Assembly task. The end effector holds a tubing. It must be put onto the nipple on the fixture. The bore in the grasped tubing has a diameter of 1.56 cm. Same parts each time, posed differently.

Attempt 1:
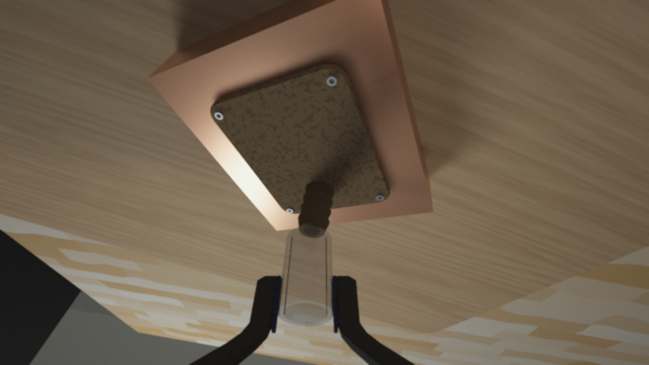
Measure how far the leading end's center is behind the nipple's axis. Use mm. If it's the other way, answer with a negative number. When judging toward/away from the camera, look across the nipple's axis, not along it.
-1.8
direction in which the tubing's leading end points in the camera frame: [0.00, -0.65, 0.76]
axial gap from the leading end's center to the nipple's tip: 6.1 mm

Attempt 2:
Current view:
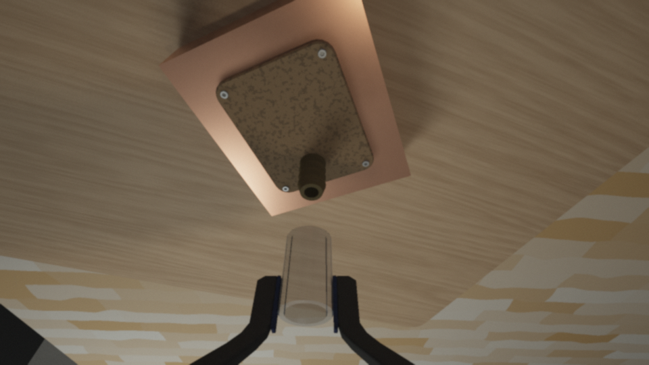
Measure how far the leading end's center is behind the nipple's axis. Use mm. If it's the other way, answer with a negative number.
0.0
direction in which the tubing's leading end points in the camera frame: [0.00, -0.65, 0.76]
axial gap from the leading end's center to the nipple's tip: 31.0 mm

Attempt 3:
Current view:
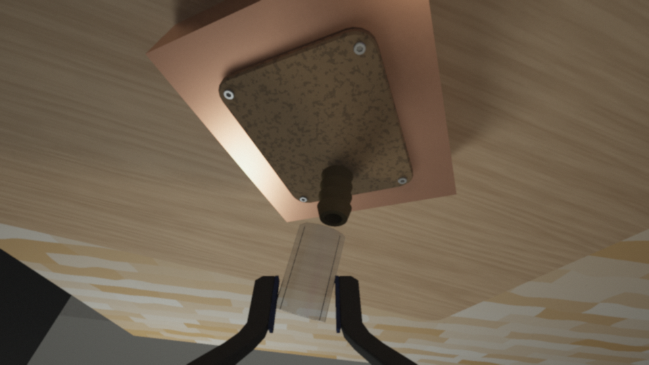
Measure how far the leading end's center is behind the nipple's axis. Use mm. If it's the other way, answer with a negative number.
3.0
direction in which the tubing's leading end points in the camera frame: [0.25, -0.87, 0.42]
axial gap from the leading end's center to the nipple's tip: 5.1 mm

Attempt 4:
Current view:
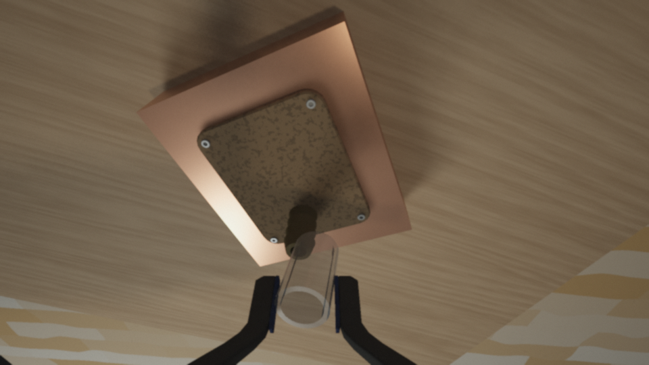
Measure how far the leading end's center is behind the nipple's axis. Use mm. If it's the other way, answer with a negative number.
-5.2
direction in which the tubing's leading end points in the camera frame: [0.14, -0.42, 0.90]
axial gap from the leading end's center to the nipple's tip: 2.3 mm

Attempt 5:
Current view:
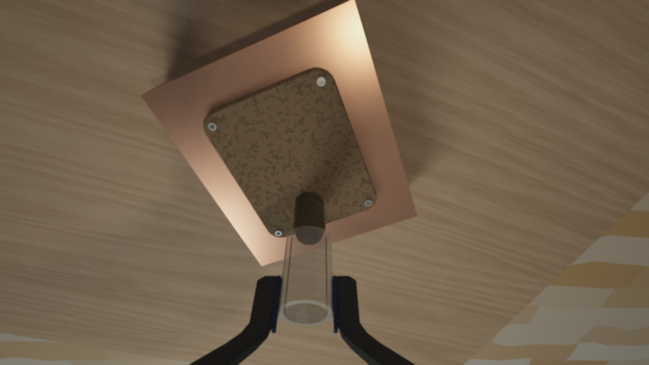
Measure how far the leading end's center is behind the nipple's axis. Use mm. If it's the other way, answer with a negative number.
0.0
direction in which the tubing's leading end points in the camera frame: [0.00, -0.65, 0.76]
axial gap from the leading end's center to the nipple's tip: 3.4 mm

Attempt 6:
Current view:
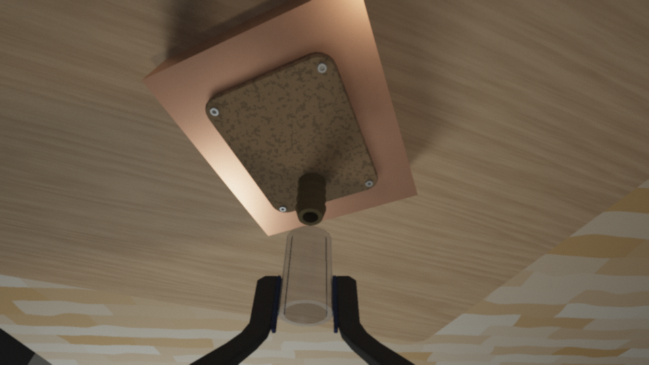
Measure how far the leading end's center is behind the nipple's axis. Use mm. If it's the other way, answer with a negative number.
0.0
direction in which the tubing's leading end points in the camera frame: [0.00, -0.65, 0.76]
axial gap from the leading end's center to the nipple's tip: 13.6 mm
